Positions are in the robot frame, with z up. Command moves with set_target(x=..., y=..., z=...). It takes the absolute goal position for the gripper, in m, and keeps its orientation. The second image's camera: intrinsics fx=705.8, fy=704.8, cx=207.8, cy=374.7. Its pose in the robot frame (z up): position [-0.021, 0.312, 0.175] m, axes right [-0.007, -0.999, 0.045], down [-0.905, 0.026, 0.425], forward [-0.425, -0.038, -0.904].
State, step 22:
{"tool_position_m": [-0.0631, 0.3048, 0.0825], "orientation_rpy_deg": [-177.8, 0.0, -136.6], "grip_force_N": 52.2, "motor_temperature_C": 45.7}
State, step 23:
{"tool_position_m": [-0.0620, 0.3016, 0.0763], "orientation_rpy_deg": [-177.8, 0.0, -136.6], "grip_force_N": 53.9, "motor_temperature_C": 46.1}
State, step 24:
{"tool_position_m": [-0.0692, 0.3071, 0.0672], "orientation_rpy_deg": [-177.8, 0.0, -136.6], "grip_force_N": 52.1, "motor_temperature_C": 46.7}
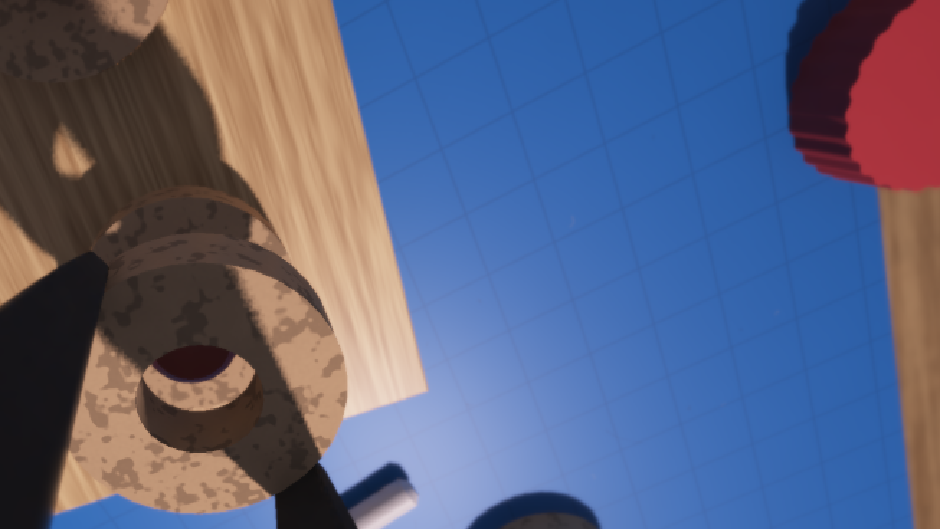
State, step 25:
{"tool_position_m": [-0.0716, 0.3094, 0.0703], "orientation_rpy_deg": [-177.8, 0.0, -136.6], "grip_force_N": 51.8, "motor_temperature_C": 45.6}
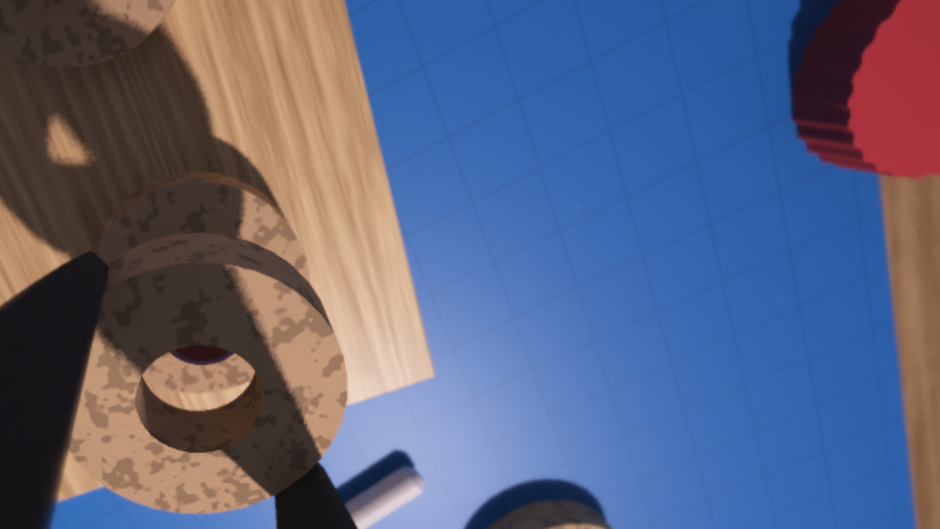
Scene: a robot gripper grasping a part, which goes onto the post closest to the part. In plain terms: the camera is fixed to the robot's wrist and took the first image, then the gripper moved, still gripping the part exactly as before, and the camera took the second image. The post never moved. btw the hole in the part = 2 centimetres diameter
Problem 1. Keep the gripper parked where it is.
set_target(x=-0.0716, y=0.3094, z=0.0703)

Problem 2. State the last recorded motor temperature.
45.6 C
